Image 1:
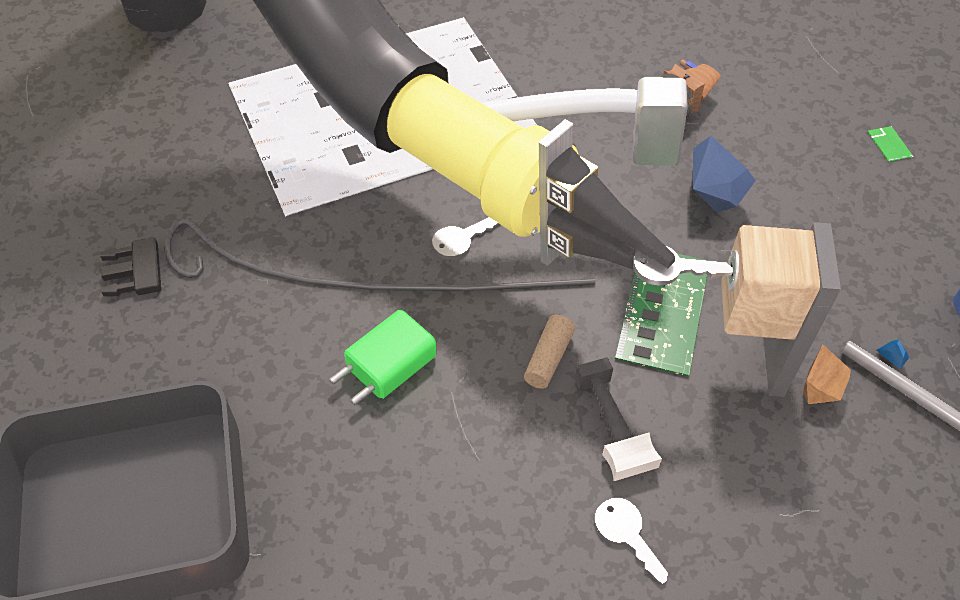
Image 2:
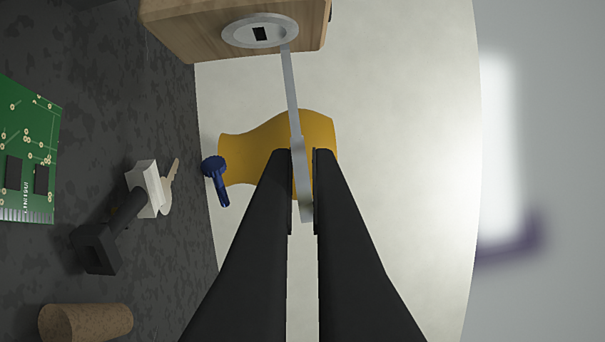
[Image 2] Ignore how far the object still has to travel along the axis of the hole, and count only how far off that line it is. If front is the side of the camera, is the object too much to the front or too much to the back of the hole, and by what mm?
Too much to the back, 5.6 mm.
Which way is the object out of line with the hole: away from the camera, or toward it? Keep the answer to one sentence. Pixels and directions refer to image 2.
It is out of line away from the camera.
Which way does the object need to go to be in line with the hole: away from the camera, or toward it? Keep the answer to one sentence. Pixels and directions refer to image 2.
It needs to go toward the camera.
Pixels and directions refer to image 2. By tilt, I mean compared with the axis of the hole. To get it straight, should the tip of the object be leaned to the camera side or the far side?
Lean it 1.7° to the far side.
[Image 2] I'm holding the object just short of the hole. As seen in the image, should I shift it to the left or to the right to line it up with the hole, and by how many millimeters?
To the left, 6.8 mm
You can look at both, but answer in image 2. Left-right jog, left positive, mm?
6.8 mm
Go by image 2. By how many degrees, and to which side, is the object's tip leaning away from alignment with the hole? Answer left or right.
3.7 degrees, left
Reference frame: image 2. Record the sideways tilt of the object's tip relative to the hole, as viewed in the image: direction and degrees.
Left, 3.7°
